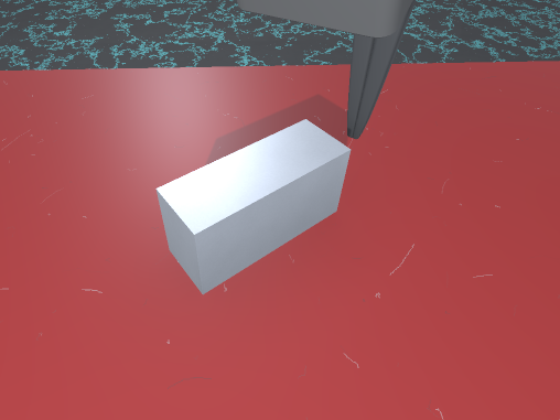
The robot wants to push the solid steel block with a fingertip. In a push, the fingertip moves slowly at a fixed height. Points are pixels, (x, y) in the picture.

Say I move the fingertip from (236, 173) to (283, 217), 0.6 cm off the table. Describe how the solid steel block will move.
It slides, and turns clockwise by about 35° (seen from above).
